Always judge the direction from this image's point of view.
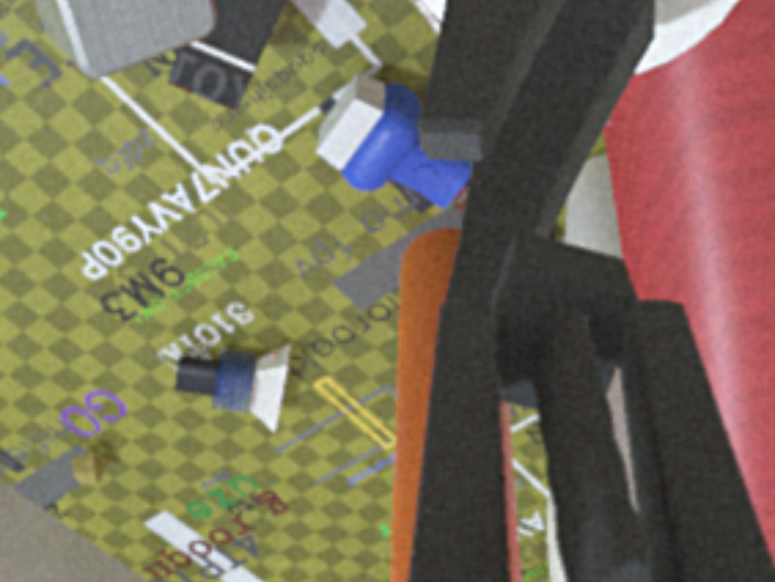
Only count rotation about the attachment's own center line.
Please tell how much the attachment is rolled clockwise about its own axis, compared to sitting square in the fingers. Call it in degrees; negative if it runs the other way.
16.1
